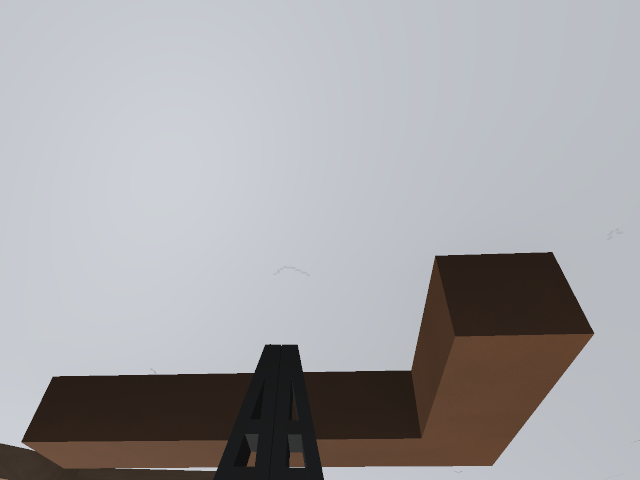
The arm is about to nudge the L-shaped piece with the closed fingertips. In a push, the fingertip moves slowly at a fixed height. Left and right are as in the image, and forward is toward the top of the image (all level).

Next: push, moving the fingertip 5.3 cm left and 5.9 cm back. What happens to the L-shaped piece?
It slides, and turns counterclockwise by about 15° (seen from above).
